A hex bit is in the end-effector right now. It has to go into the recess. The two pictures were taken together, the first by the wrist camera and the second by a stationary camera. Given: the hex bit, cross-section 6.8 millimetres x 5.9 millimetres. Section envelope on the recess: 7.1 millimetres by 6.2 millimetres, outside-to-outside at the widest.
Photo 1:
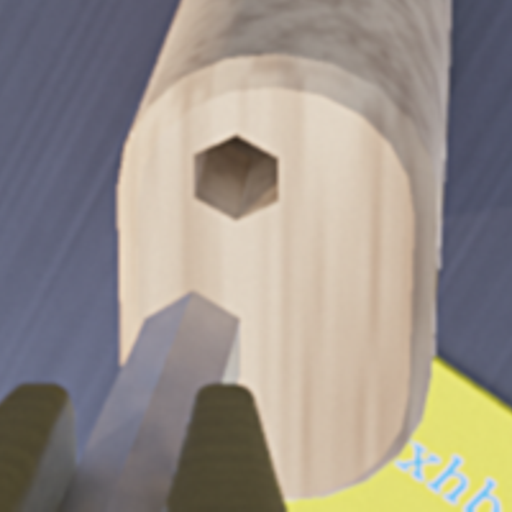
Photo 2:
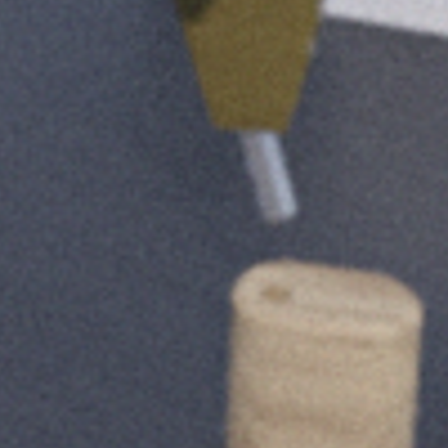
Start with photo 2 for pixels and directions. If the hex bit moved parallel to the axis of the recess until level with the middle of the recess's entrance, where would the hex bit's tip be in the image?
[275, 293]
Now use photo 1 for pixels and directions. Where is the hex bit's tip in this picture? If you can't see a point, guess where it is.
[193, 344]
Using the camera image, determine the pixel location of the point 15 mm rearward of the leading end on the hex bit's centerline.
[155, 448]
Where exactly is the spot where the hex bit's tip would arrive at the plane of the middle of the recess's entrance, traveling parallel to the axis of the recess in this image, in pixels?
[237, 177]
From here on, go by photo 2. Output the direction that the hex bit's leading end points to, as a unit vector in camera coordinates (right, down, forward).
[0.27, 0.94, 0.23]
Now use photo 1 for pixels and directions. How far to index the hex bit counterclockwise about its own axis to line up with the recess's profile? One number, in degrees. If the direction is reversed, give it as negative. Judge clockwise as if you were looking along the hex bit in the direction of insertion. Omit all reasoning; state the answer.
-1
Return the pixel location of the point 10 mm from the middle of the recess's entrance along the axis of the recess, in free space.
[213, 264]
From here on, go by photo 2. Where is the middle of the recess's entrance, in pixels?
[275, 293]
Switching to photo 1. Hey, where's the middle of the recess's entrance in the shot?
[236, 177]
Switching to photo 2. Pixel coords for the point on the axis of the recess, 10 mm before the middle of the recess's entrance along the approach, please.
[277, 250]
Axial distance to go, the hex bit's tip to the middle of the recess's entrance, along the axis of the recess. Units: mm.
18.0 mm
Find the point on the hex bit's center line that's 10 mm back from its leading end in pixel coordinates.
[266, 169]
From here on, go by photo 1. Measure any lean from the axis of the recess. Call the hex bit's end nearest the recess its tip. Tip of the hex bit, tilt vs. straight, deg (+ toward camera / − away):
-18°
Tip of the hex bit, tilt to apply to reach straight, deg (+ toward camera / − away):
18°
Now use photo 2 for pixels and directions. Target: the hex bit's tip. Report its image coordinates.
[279, 214]
